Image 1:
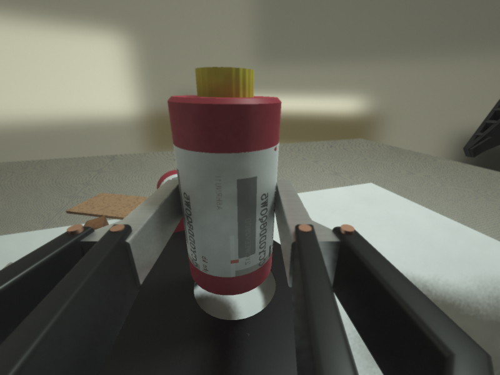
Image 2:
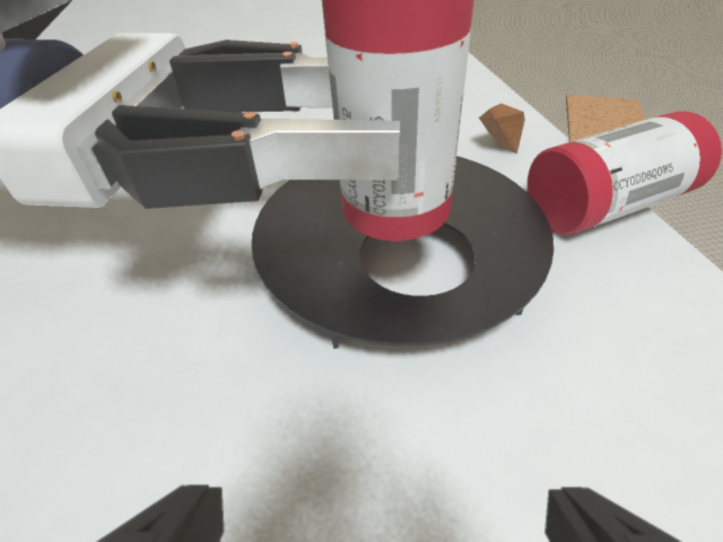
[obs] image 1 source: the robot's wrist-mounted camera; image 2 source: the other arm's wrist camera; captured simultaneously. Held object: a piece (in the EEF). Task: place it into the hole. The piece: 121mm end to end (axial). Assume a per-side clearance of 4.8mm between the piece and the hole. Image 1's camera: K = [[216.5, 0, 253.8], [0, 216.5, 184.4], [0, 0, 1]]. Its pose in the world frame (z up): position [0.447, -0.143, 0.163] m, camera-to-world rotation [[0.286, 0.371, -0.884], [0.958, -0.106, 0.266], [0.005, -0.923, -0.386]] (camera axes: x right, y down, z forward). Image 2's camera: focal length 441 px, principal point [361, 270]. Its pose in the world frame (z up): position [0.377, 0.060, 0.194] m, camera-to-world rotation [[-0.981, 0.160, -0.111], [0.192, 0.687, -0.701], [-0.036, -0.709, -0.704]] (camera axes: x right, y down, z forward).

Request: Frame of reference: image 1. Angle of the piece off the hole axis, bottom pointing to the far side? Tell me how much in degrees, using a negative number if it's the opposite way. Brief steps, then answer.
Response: If it were straight, the piece would be seen about 48° from end-on
It's seen about 47° from end-on
Its top leans 48 - 47 = 1° to the near side, so its bottom points to the far side
Final answer: +1

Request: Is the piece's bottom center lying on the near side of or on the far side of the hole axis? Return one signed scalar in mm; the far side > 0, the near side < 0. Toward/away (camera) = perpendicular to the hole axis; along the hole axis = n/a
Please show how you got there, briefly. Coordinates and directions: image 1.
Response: Image 1: bottom at [231, 263], hole at [235, 281]
Image 2: bottom at [396, 208], hole at [417, 252]
Let g be the gap along the axis, d the offset away from image 1's camera, and s the offset to the right in image 1
s ≈ -2.2 mm
In image 1 it looks 12.0 mm out along the axis: 0.69 g + 0.73 d + 0.01 s = 12.0
In image 2 it looks -12.7 mm across the axis (right is positive): 0.99 d + 0.16 s = -12.7
Solving: g = 30.6 mm, d = -12.5 mm
Final answer: -12.5

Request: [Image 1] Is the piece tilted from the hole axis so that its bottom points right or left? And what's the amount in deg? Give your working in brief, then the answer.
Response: Bottom at [231, 263]
50 mm back along its center line: [229, 200]
If it were straight, that would be at [228, 199]
The difference has a component of 0.7 px right
At about 1.63 px/mm, that's 0.7 / 1.63 = 0.4 mm
Its top leans asin(0.4 / 50) = 0° that way
Final answer: 0 degrees
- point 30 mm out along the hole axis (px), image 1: [234, 251]
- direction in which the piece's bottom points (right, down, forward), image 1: [-0.01, 0.92, 0.40]
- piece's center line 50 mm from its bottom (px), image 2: [396, 118]
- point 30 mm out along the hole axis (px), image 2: [420, 210]
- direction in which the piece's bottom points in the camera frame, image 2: [0.05, 0.70, 0.71]
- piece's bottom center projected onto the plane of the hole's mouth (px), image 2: [395, 251]
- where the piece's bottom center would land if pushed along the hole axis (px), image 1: [233, 294]

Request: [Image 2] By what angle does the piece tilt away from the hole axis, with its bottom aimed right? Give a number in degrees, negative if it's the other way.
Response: +1
